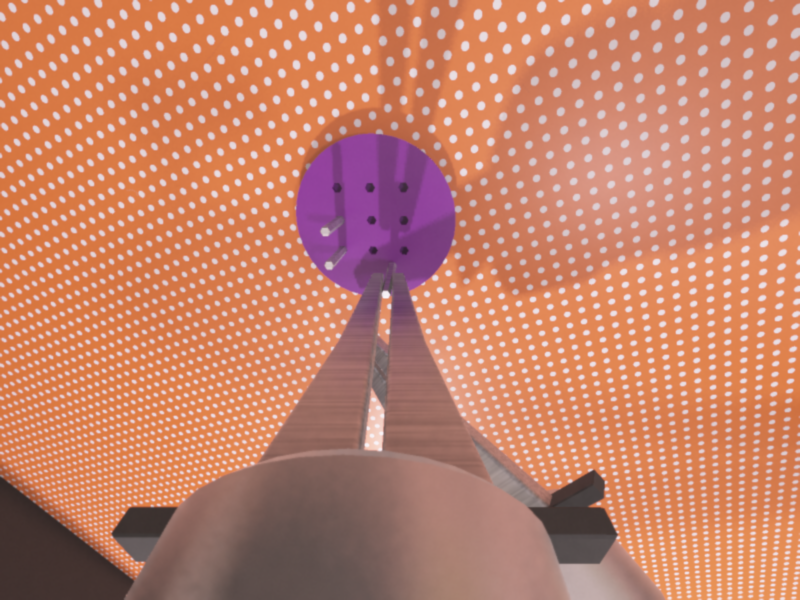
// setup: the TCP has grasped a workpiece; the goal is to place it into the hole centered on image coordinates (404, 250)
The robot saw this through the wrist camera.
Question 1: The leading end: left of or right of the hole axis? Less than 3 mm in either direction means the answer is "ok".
Left
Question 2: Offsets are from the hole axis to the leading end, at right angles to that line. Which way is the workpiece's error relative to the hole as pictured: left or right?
Left
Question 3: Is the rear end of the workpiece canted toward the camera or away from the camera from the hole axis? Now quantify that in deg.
Away, 6 degrees
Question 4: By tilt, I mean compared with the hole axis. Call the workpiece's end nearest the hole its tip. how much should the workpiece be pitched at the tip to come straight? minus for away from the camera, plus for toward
-6°
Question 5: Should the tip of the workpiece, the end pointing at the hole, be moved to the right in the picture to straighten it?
Yes
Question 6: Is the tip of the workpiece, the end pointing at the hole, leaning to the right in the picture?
No
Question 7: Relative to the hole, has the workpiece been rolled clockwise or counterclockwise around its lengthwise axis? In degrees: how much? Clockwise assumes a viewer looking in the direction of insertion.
Can't tell exactly from this view: probably between 22 degrees clockwise and 7 degrees counterclockwise. I'd look again from closer, or from another side.
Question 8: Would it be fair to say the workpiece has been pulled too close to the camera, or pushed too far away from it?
pushed
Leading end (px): (392, 265)
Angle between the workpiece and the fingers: 4 degrees
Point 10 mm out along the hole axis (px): (402, 255)
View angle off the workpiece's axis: 26 degrees
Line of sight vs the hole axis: 17 degrees
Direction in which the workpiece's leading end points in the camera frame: [0.08, -0.52, 0.85]
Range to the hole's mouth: 19.6 cm
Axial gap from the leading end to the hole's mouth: 0.21 cm
